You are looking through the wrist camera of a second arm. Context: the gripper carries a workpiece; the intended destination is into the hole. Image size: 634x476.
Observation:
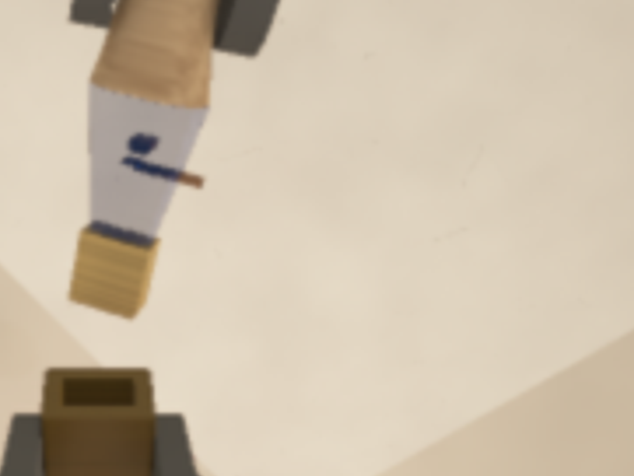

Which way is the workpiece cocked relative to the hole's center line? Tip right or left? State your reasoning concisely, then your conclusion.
Tip at (106, 303)
30 mm back along its center line: (148, 98)
If it were straight, that would be at (108, 98)
The difference has a component of 40.9 px right
At about 7.75 px/mm, that's 40.9 / 7.75 = 5.3 mm
Its tail end leans asin(5.3 / 30) = 10° that way, so its tip points left
So: Left
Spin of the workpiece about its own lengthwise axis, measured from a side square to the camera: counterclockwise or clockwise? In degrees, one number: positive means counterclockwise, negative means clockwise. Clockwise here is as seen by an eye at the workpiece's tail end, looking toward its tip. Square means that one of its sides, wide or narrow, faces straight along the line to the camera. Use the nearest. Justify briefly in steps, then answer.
Across its tip, its midline runs from (76, 294) to (138, 313)
Square to the camera, that would run from (74, 297) to (139, 310)
So it's rolled about 14° clockwise
So: -14
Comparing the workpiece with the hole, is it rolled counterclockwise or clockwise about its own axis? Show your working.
Across its tip, its midline runs from (76, 294) to (138, 313)
Matched to the hole, that would run from (74, 298) to (139, 308)
So it's rolled about 20° clockwise
So: Clockwise
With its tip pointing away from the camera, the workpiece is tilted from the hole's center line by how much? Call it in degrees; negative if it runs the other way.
-4
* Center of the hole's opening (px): (98, 392)
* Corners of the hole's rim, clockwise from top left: (62, 378), (133, 378), (135, 406), (60, 406)
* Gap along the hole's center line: 16.9 mm
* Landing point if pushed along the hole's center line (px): (106, 394)
